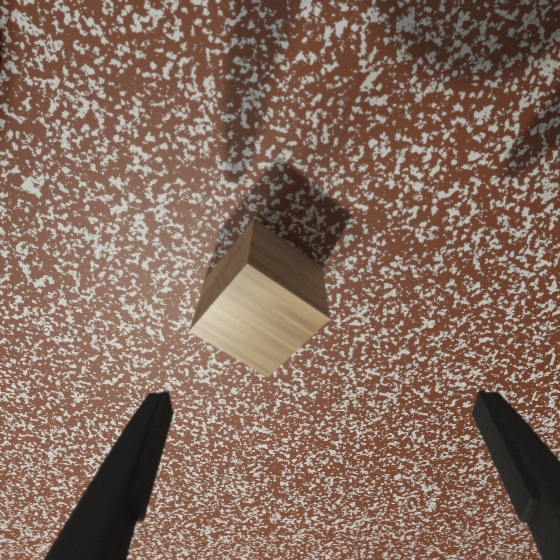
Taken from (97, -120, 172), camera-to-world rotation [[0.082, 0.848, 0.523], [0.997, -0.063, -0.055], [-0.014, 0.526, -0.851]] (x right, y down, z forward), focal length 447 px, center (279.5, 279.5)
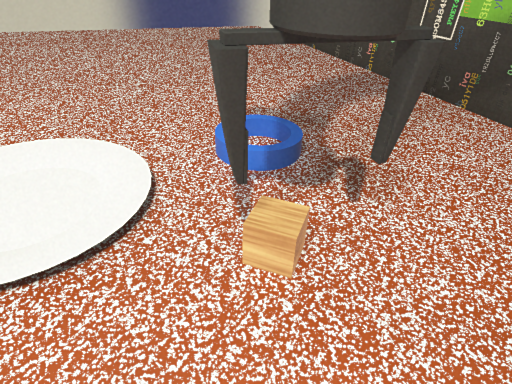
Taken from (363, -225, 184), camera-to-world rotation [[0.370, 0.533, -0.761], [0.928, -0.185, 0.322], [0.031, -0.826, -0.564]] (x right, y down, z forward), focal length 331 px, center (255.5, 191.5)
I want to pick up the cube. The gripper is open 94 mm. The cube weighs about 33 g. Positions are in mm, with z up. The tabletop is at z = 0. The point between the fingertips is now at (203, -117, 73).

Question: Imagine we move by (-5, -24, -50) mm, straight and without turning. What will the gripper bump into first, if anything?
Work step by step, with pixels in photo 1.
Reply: Path of the gripper's tip: (321, 401) to (253, 301)
Height above the table: 73 mm to 23 mm
Nothing is in the way.
Answer: Nothing

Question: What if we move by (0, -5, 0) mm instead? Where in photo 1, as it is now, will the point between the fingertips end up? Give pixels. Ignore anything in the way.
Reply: (305, 402)

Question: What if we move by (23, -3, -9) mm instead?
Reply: (313, 428)

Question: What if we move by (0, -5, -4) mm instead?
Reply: (304, 393)

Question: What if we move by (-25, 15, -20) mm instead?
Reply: (363, 297)

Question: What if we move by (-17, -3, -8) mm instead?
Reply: (308, 342)

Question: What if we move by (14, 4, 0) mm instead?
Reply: (334, 431)

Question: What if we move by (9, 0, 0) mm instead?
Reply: (322, 420)

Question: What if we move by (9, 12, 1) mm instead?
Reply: (362, 423)
